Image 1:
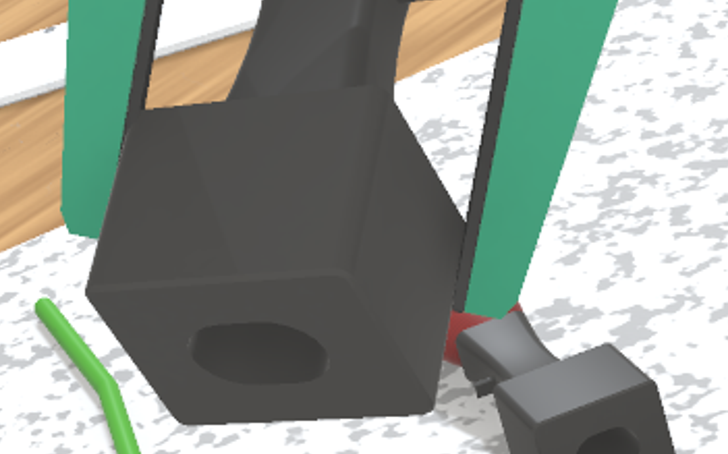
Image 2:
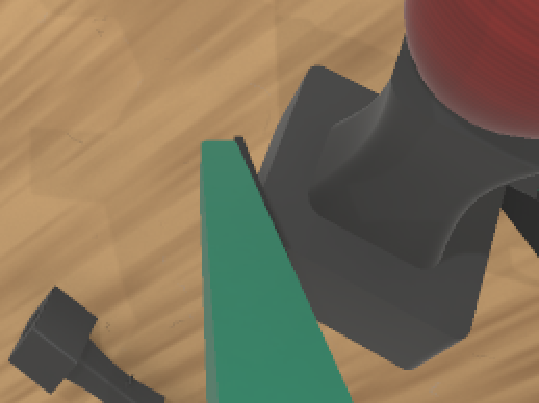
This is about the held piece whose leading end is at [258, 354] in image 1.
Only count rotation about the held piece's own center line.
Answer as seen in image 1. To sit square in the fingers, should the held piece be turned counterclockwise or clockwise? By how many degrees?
Clockwise, 28°
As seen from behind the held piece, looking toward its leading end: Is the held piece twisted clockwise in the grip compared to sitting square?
Yes
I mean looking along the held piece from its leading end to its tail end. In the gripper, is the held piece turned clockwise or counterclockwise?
Counterclockwise
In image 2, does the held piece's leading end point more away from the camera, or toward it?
Away
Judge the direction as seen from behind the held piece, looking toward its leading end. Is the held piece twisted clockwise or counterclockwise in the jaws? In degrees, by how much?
Clockwise, 28°
